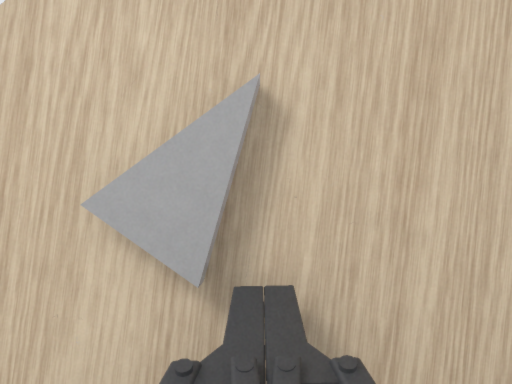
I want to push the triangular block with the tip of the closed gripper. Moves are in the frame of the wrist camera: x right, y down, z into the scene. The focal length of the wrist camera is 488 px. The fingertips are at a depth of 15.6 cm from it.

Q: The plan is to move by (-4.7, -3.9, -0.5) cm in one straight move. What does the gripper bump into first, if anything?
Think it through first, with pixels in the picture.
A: Path of the gripper's tip: (264, 308) to (114, 187)
Height above the table: 0.5 cm to 1.3 cm
After 1.2 cm, a finger hits the triangular block at (202, 268).
Answer: The triangular block

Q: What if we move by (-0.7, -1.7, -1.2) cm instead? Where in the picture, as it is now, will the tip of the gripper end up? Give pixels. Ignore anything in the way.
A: (240, 260)

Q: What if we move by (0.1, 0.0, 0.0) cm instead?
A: (267, 308)
